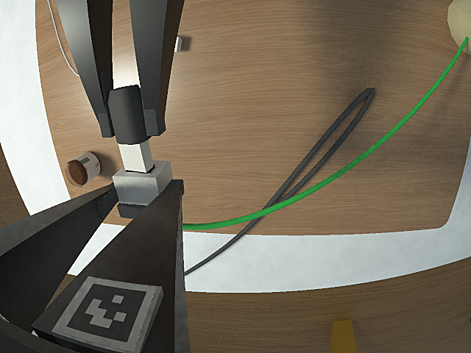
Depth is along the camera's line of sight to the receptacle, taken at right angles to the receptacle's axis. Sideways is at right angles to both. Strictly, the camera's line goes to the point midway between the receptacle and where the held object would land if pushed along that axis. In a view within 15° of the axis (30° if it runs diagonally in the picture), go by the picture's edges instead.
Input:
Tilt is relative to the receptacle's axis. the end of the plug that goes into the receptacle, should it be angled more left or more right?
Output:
left
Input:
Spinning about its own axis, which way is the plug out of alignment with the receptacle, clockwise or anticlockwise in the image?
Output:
It's out clockwise.
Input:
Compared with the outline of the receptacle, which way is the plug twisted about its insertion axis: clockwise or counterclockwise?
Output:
It's twisted clockwise.
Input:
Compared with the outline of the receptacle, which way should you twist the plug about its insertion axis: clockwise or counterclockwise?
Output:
Twist it counterclockwise.
